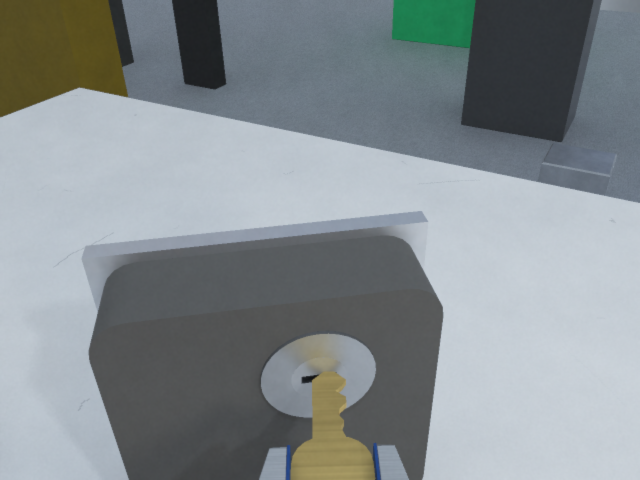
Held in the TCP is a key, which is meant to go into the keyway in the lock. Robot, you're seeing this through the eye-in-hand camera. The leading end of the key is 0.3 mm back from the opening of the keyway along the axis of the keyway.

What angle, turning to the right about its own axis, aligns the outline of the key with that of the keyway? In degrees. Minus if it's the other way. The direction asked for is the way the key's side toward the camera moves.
0

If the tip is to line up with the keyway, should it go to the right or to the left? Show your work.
Tip at (328, 373), keyway at (319, 377)
Gap along the axis ≈ 0.3 mm
Pushed straight in, it lands at (328, 373)
Its miss has a component of 10.3 px to the right
Scale that way ≈ 3.82 px/mm
Offset = 10.3 / 3.82 = 2.7 mm
=> Left
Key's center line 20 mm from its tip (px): (331, 437)
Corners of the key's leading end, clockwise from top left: (323, 371), (333, 371), (333, 376), (323, 376)
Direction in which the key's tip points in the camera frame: [-0.01, -0.55, 0.84]
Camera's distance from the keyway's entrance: 15.7 cm
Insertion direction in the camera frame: [-0.16, -0.54, 0.83]
